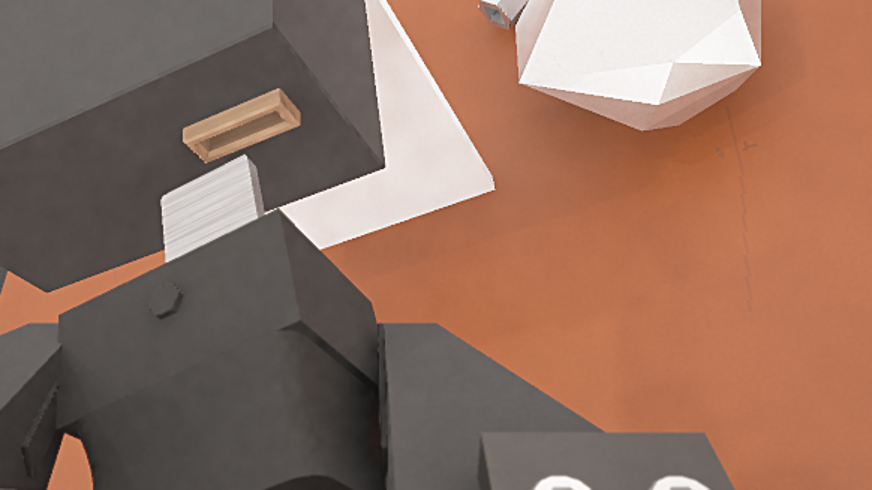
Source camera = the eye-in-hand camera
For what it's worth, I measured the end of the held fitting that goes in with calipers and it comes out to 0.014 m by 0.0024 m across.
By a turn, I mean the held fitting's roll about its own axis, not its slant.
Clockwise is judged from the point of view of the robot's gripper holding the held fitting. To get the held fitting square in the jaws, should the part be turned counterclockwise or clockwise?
clockwise
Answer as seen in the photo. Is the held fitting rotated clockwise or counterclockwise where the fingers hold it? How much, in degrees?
counterclockwise, 25 degrees
